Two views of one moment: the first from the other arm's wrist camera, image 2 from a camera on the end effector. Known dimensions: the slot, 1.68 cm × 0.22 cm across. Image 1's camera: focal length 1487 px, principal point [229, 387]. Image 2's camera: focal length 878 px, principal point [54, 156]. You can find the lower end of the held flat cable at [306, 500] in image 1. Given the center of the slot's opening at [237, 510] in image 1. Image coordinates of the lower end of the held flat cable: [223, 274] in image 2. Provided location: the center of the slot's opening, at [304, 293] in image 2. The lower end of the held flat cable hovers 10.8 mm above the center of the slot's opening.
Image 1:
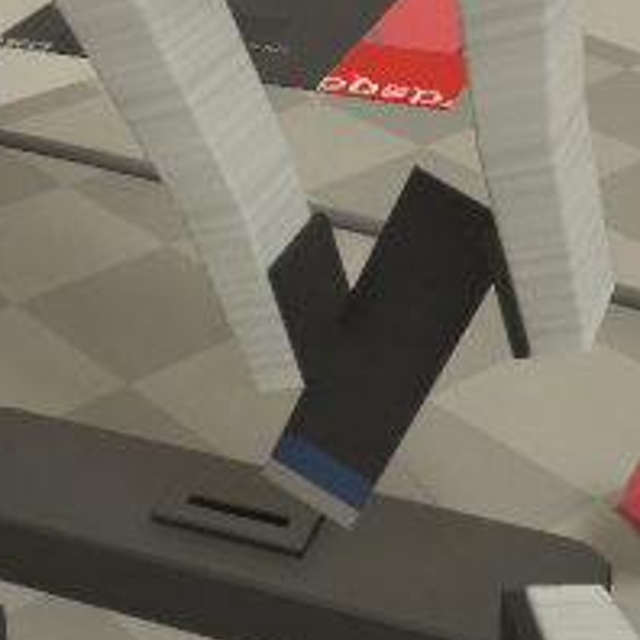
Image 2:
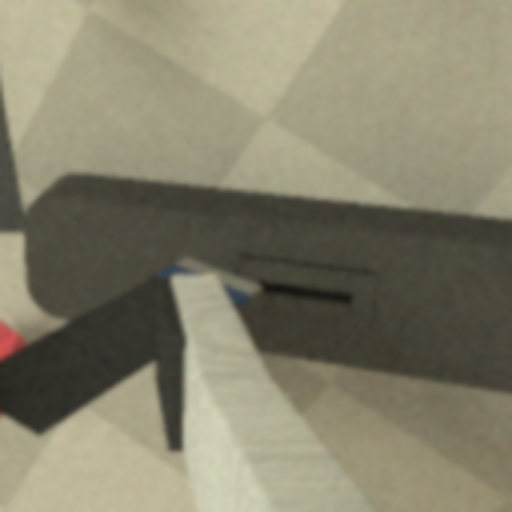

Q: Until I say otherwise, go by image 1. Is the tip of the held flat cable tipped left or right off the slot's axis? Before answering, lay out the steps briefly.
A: Tip at [306, 500]
50 mm back along its center line: [442, 245]
If it were straight, that would be at [313, 193]
The difference has a component of 127.5 px right
At about 7.87 px/mm, that's 127.5 / 7.87 = 16.2 mm
Its rear end leans asin(16.2 / 50) = 19° that way, so its tip points left
Final answer: Left
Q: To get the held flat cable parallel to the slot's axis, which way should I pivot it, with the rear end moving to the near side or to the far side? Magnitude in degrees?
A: Far side, 10°
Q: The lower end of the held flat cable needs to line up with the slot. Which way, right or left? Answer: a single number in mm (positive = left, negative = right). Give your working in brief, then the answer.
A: Tip at [306, 500], slot at [237, 510]
Gap along the axis ≈ 10.8 mm
Pushed straight in, it lands at [305, 556]
Its miss has a component of 67.3 px right
Scale that way ≈ 6.46 px/mm
Offset = 67.3 / 6.46 = 10.4 mm
Final answer: 10.4
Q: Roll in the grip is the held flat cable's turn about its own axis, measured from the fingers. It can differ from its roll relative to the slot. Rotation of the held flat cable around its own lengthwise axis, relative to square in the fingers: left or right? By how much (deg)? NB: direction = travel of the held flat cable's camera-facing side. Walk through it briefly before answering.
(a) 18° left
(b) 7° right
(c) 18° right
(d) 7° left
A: Across its tip, its midline runs from [262, 472] to [351, 528]
Square in the fingers, that would run from [259, 476] to [353, 524]
So it's rolled about 7° left
Final answer: d
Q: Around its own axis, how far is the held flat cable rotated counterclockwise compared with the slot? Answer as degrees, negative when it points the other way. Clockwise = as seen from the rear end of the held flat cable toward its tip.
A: -4
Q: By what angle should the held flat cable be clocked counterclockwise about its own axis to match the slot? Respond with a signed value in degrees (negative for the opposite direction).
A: 4
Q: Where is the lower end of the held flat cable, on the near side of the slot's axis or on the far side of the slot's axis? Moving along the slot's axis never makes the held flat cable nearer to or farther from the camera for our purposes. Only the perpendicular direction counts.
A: Near side
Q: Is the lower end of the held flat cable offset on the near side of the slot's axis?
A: Yes
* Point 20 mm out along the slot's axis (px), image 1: [236, 405]
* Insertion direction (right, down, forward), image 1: [0.01, 0.83, 0.55]
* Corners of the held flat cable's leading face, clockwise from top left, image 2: [186, 257], [262, 286], [261, 291], [186, 262]
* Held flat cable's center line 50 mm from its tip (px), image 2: [36, 384]
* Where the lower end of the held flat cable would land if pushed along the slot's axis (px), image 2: [232, 250]
